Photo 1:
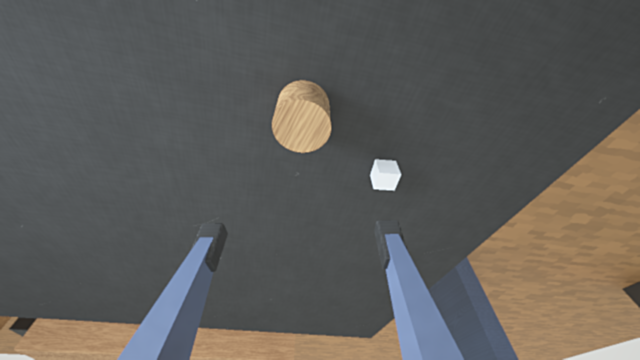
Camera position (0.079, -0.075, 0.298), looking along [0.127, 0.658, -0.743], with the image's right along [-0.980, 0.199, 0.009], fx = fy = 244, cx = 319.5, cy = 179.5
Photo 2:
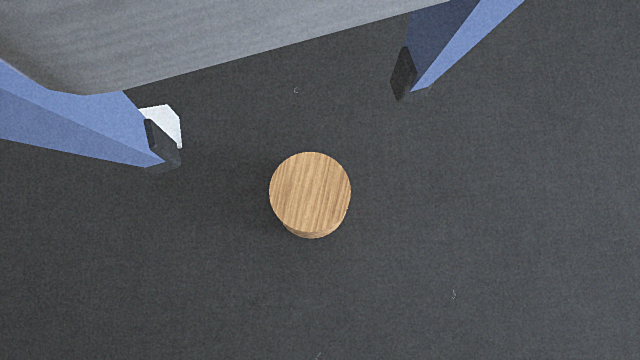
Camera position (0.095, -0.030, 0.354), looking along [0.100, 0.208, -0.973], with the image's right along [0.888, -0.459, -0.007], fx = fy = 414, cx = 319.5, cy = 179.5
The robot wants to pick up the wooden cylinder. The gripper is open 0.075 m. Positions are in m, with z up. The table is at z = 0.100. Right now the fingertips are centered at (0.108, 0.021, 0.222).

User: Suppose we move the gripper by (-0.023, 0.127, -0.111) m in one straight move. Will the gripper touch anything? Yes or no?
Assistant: No

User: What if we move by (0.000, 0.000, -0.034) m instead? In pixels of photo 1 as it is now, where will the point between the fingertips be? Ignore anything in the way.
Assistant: (303, 181)

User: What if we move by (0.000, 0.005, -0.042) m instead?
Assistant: (305, 178)

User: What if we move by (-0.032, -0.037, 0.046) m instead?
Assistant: (377, 272)

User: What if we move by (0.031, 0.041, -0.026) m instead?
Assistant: (274, 237)

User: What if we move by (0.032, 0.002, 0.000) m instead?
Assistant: (242, 237)

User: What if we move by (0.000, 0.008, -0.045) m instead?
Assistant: (306, 178)

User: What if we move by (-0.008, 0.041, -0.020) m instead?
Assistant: (329, 238)

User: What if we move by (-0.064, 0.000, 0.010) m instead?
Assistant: (440, 227)
